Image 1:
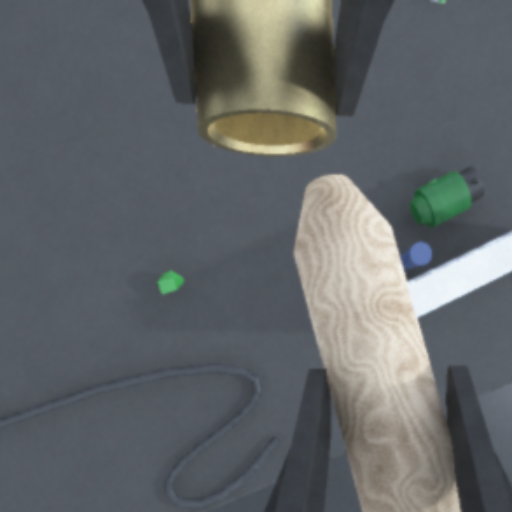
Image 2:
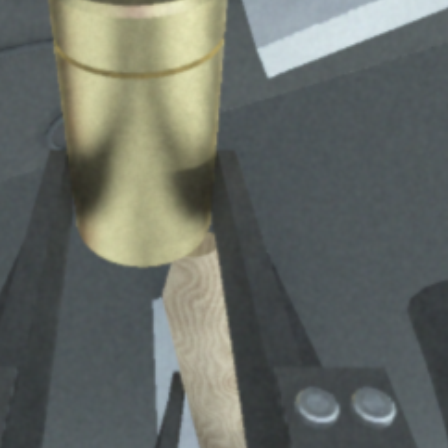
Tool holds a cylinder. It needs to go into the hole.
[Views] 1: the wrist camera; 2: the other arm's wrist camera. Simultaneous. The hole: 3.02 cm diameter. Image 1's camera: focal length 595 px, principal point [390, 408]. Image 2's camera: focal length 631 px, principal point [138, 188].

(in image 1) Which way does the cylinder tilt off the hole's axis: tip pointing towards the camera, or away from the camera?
Away
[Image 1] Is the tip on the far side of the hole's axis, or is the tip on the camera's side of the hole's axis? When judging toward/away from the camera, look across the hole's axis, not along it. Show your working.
Image 1: tip at [327, 187], hole at [268, 135]
Image 2: tip at [198, 244], hole at [143, 215]
Let g be the gap along the axis, d the offset away from image 1's camera, and s the offset to the right in image 1
s ≈ 16.5 mm
In image 1 it looks 13.5 mm out along the axis: 0.95 g + 0.31 d - 0.01 s = 13.5
In image 2 it looks 9.3 mm out along the axis: 0.71 g - 0.7 d + 0.06 s = 9.3
Solving: g = 13.7 mm, d = 2.0 mm
So: Far side
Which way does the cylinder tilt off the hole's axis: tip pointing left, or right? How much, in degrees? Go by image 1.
12 deg left
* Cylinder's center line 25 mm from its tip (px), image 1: [349, 265]
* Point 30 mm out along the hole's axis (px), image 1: [273, 241]
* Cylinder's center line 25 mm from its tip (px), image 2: [211, 308]
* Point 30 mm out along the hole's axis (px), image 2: [145, 281]
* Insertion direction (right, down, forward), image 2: [-0.02, -0.74, -0.68]
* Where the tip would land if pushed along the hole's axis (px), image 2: [200, 212]
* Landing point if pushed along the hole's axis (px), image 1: [326, 138]
